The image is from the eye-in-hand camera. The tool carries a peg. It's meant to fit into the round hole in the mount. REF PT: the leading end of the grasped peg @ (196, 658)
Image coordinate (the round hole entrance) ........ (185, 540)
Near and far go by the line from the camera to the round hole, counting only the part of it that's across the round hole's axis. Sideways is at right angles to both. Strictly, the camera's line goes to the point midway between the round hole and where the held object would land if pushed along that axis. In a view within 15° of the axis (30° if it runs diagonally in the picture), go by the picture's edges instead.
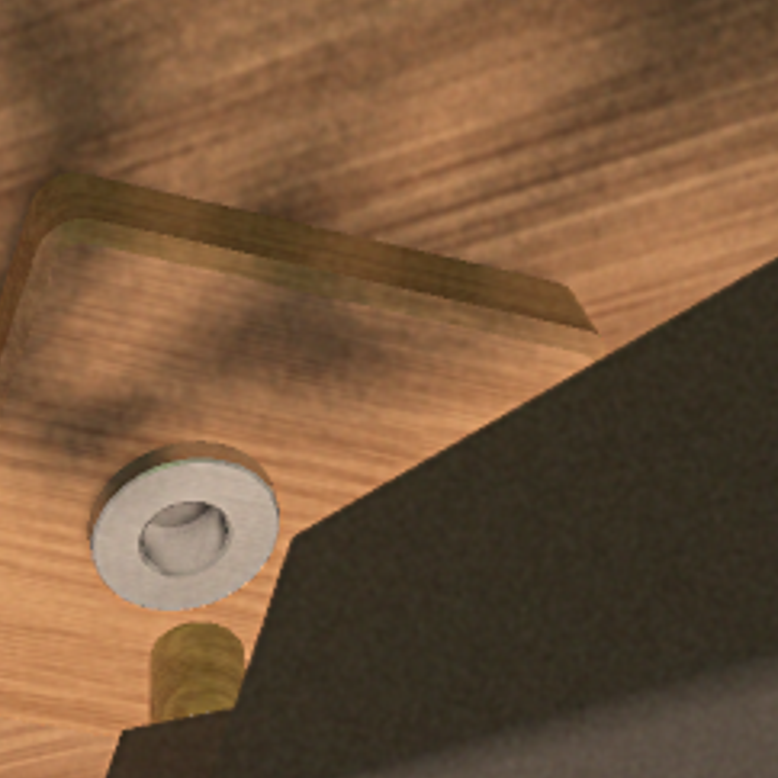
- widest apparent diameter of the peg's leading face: 95 px
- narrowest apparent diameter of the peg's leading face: 70 px
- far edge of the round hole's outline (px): (191, 572)
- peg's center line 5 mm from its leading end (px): (197, 691)
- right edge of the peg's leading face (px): (244, 649)
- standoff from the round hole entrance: 38.2 mm
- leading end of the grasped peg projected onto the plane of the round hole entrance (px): (151, 443)
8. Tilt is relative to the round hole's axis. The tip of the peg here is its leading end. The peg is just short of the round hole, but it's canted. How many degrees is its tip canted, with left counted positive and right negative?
-6°
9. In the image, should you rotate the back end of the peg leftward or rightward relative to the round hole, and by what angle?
Rightward, 6°
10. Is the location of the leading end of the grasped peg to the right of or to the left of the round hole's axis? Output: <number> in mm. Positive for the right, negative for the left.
-1.4
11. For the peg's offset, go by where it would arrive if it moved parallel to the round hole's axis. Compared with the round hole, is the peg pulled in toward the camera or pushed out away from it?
Pulled in
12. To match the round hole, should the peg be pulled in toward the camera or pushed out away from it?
Pushed out
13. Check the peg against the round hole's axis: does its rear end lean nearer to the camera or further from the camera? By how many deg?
3° nearer
